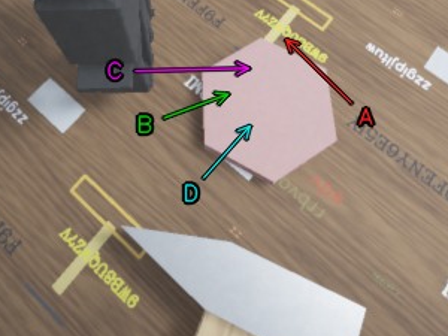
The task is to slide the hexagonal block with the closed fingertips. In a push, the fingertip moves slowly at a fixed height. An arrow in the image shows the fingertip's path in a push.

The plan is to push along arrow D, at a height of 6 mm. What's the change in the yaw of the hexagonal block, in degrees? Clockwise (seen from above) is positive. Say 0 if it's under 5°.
0
